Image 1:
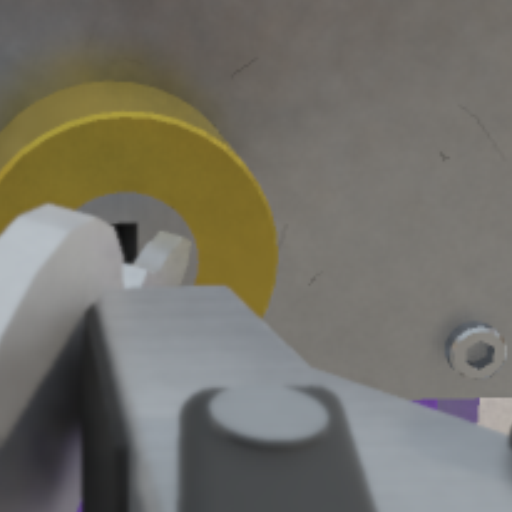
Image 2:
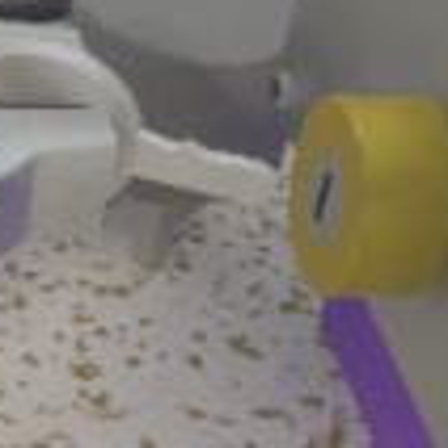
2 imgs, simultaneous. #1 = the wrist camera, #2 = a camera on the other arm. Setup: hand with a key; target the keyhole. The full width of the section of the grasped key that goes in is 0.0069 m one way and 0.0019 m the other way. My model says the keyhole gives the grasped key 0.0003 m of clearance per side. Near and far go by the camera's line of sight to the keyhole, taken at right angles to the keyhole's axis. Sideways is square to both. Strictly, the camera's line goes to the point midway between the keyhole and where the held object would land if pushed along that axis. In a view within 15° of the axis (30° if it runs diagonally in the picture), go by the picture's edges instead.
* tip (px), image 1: [177, 250]
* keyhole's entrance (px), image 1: [123, 263]
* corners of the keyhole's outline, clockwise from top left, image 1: [109, 223], [137, 222], [137, 303], [109, 304]
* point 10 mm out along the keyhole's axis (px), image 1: [139, 310]
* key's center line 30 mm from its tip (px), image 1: [27, 430]
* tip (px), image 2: [277, 185]
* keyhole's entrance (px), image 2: [323, 197]
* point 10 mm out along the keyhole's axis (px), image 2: [251, 197]
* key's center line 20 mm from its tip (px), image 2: [129, 149]
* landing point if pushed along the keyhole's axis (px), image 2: [338, 185]
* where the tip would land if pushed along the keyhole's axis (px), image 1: [161, 216]
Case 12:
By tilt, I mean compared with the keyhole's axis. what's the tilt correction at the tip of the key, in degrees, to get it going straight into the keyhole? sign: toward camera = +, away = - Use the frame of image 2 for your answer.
-22°
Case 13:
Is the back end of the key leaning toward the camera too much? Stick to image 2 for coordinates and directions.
No
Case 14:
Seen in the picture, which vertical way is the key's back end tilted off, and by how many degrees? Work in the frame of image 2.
Up, 14°
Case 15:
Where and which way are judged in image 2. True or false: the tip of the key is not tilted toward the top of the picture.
True
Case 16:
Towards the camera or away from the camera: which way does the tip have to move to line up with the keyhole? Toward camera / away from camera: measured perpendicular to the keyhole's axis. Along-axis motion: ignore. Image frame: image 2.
away
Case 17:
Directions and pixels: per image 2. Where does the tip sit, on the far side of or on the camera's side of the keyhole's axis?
camera's side
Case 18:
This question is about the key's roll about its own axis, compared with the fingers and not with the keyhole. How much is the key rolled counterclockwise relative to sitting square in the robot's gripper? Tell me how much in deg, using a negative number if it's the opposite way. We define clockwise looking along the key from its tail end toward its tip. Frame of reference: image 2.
-8
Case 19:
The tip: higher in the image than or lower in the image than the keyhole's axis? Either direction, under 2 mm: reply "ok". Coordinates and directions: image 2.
ok
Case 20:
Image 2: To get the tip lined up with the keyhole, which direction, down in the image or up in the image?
down
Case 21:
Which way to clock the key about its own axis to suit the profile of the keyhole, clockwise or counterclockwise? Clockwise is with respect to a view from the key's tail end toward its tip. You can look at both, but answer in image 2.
counterclockwise
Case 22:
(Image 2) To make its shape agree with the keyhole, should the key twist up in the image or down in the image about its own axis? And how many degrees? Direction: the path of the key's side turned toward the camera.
up, 9°
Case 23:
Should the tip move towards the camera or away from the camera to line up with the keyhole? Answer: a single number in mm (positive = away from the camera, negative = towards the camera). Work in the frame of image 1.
+2.7
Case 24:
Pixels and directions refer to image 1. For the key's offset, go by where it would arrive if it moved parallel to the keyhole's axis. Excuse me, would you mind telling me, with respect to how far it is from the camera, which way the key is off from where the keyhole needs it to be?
Too near the camera
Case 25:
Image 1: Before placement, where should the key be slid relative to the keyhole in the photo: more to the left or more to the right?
It should be slid more to the left.
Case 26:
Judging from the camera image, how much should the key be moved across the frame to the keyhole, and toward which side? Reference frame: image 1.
4.5 mm toward the left
